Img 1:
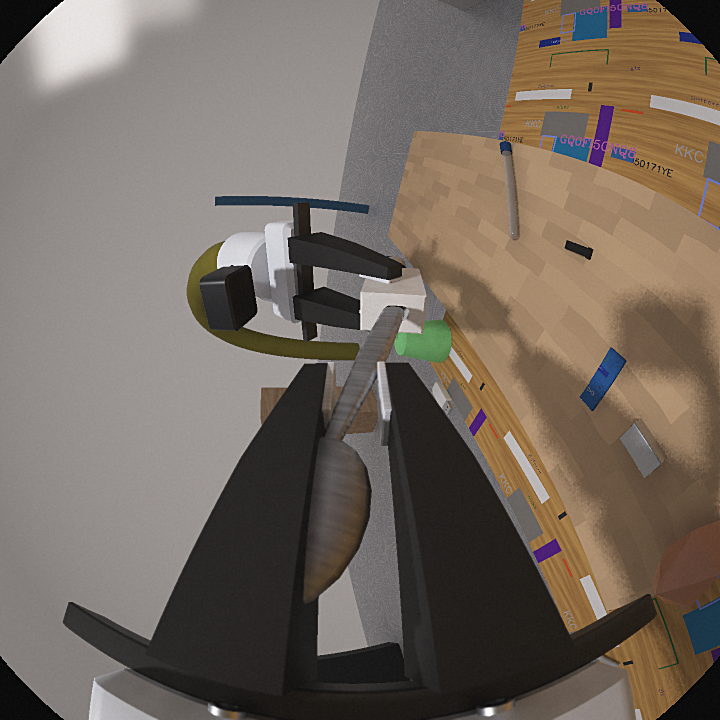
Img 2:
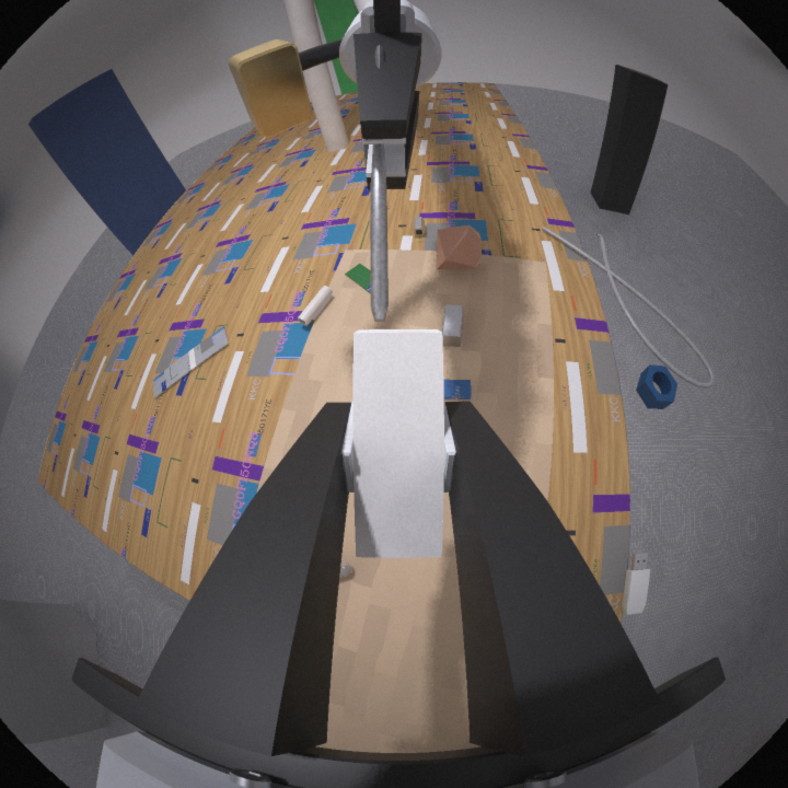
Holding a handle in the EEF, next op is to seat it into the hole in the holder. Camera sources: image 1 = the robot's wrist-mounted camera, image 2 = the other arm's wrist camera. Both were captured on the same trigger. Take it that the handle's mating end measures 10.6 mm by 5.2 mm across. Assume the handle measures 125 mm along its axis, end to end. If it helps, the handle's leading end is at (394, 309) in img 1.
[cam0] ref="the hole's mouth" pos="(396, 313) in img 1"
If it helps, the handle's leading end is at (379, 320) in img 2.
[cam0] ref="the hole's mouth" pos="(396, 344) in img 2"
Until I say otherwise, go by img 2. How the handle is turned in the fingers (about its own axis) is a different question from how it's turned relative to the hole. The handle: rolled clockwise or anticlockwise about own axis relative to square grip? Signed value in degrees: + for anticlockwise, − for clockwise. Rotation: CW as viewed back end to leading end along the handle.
4
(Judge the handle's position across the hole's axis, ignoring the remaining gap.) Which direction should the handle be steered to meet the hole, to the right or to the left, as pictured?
It should be steered to the right.
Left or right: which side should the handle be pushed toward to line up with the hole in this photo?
right
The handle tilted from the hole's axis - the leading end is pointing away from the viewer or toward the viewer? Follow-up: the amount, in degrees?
Away, 9°
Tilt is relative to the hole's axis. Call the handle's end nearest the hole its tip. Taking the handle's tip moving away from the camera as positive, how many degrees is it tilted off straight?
9°
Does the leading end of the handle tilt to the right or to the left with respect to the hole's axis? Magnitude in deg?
Right, 1°
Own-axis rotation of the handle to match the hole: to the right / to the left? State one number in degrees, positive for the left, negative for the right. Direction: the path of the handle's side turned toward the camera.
4
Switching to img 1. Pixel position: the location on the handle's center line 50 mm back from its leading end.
(368, 364)
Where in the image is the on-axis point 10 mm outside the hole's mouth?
(395, 321)
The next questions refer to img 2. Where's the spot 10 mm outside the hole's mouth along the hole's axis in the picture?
(395, 312)
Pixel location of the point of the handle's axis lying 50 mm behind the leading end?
(378, 176)
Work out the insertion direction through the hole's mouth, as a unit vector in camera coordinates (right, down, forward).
[0.00, 1.00, -0.06]
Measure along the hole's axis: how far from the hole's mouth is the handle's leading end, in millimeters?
7 mm
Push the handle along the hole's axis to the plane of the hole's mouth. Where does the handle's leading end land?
(379, 344)
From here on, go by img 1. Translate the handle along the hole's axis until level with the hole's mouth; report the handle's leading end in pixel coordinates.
(395, 304)
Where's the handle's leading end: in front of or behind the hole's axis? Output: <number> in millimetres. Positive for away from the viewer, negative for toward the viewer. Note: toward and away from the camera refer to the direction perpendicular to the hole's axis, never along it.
-5
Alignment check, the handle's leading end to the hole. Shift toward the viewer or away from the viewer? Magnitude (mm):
Away, 5 mm
